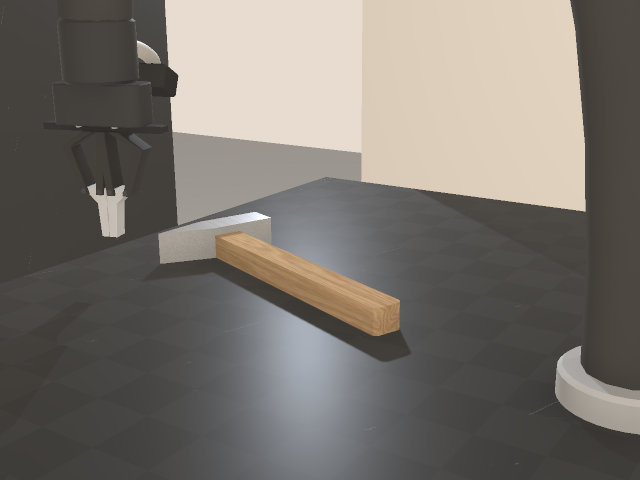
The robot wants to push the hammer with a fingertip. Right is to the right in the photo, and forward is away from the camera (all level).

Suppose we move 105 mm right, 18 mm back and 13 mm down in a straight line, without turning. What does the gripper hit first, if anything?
Nothing
